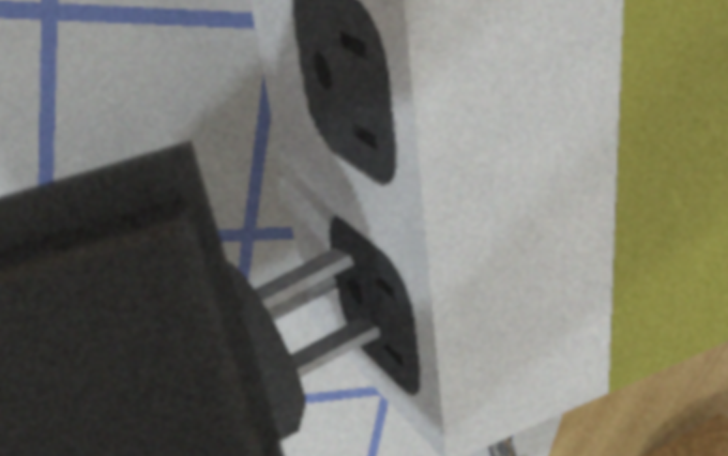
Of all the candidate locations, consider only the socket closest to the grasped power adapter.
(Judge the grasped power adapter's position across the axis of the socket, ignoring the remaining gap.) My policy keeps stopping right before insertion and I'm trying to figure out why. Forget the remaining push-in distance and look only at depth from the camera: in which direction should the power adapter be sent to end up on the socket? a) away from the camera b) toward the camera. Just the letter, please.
b
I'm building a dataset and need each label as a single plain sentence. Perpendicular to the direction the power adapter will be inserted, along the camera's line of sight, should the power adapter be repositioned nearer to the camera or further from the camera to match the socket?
It should be repositioned nearer to the camera.
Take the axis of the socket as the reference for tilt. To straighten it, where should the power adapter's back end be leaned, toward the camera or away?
It should be leaned toward the camera.
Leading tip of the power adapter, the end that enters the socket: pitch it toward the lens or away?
Away
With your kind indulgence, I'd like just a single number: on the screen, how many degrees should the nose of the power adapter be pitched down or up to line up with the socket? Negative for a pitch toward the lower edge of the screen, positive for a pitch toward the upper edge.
-6°
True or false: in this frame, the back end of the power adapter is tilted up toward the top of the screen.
False
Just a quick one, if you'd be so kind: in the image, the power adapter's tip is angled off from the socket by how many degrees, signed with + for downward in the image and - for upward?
-6°
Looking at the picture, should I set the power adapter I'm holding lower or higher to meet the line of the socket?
lower
